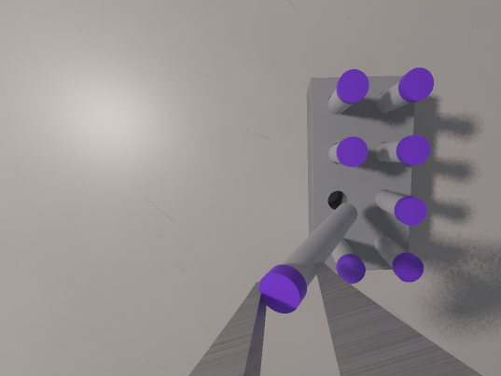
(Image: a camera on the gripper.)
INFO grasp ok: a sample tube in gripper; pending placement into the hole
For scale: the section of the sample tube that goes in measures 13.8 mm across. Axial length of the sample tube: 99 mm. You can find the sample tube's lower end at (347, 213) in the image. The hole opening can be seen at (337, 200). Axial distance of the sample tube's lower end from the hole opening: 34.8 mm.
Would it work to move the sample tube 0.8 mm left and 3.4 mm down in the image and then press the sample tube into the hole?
No. That move goes the wrong way. Swing the sample tube's rear end 24° right and 8° up in the image, pivoting on its tip. Move the sample tube 0.8 mm left and 3.4 mm up in the image. Then guide it straight in.
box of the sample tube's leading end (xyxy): [337, 203, 356, 222]
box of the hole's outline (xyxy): [328, 190, 347, 210]
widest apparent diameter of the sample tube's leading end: 20 px
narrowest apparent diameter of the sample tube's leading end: 18 px
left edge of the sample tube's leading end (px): (337, 211)
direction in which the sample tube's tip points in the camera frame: [0.41, -0.30, 0.86]
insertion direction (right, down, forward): [0.00, -0.18, 0.98]
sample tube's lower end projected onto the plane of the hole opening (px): (338, 205)
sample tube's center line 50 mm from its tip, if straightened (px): (366, 231)
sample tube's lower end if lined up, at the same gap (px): (346, 207)
